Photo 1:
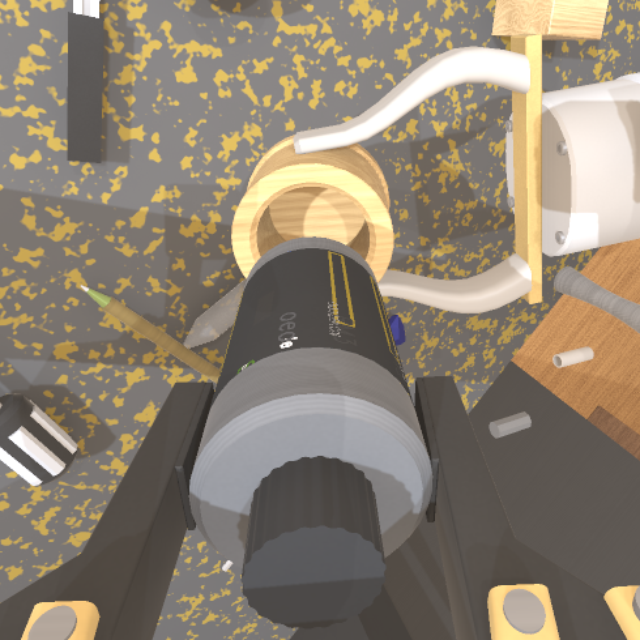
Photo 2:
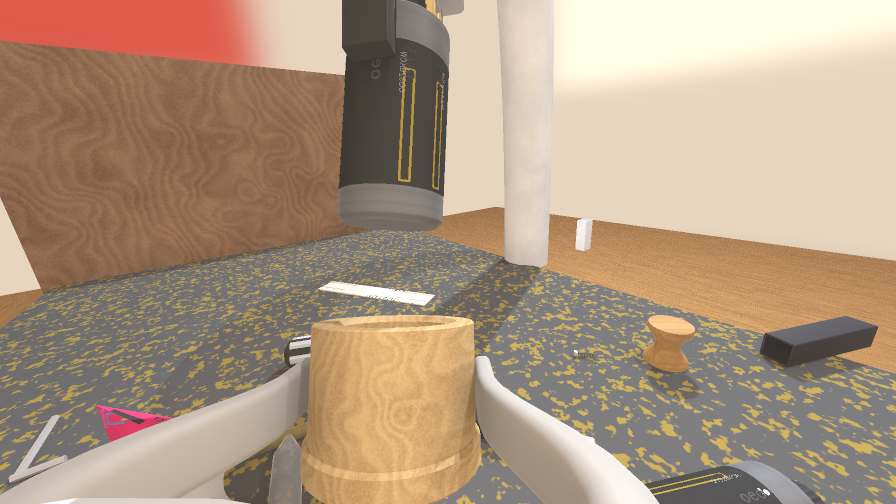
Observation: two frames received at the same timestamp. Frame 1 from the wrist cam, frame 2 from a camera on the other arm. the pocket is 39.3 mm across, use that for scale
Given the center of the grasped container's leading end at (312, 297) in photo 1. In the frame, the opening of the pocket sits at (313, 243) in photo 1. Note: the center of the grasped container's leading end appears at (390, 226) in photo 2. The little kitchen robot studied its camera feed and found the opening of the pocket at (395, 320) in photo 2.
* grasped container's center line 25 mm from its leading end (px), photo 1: (312, 343)
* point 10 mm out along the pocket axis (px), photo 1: (311, 255)
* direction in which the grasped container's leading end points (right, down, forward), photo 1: [-0.10, -0.35, 0.93]
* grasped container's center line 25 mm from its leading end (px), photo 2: (394, 158)
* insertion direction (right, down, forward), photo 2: [0.01, 0.99, -0.12]
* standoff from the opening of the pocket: 34.3 mm
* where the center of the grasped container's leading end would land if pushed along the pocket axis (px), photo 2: (389, 321)
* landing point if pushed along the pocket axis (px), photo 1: (317, 247)
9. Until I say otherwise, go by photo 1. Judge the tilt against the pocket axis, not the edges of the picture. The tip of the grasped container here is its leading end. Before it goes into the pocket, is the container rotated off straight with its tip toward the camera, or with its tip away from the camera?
It's rotated with its tip away from the camera.
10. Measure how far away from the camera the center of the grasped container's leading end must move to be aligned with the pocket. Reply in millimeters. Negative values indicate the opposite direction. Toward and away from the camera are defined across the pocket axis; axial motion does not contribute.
-1.5
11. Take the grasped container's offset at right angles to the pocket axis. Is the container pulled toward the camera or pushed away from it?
pushed
